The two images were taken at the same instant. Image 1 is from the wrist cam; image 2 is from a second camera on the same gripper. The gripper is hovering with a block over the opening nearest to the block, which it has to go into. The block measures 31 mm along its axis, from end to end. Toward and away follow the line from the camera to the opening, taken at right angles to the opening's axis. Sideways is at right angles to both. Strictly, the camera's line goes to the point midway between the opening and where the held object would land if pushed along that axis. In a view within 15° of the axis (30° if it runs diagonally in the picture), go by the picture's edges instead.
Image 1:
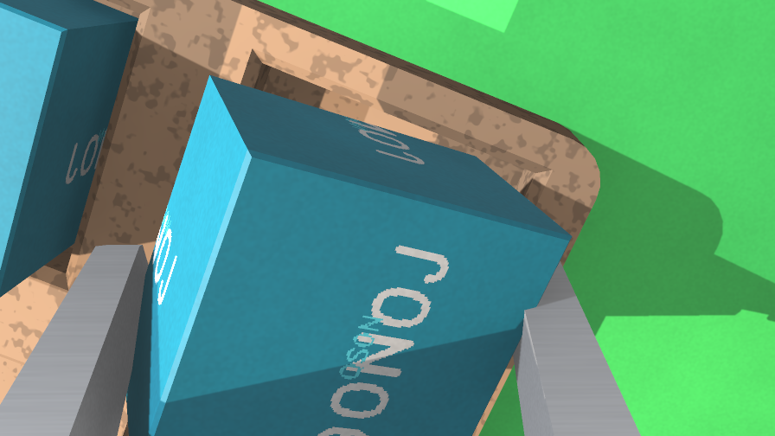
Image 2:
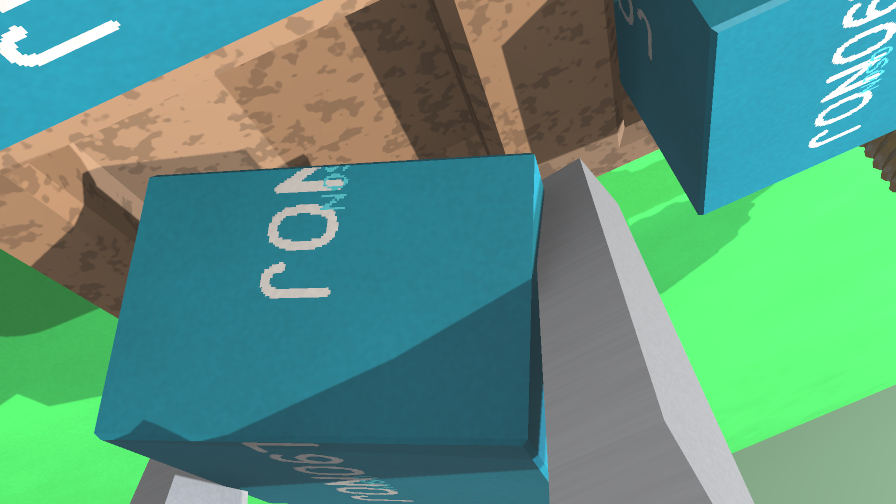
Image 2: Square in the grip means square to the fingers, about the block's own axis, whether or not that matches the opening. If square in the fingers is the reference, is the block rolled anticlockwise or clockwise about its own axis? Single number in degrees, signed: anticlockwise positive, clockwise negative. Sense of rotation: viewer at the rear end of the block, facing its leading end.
-22.5
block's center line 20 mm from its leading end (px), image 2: [375, 391]
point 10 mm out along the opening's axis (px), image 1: [341, 271]
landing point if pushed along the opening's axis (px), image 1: [314, 224]

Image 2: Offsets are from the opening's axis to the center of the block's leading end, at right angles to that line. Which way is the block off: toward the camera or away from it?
Away from the camera, 1 mm.

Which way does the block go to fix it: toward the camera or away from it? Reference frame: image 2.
Toward the camera, 1 mm.
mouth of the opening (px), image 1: [347, 251]
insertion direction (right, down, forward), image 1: [0.06, -0.29, 0.96]
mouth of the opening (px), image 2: [308, 186]

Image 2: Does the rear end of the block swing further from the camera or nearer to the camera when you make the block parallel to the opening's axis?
nearer

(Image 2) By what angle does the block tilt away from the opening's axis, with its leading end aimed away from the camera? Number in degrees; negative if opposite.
-3.5
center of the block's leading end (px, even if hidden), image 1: [303, 246]

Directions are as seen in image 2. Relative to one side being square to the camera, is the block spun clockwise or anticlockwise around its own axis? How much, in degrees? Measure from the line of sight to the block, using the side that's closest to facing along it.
18.4 degrees anticlockwise

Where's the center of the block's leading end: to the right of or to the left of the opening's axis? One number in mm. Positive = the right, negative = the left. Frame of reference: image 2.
7
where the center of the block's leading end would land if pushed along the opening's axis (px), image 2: [361, 172]
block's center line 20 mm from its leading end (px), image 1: [337, 312]
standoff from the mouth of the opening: 12 mm

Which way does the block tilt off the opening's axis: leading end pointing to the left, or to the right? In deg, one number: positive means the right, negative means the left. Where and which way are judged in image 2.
24.0

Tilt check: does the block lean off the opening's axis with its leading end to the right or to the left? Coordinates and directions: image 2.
right
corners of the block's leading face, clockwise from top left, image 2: [156, 175], [530, 152], [571, 298], [296, 305]
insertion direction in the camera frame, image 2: [-0.35, -0.82, 0.45]
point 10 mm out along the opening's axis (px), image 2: [329, 246]
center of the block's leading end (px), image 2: [389, 244]

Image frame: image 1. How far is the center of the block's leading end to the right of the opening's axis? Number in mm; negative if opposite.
-7

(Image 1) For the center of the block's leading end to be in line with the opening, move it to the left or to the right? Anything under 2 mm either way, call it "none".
right
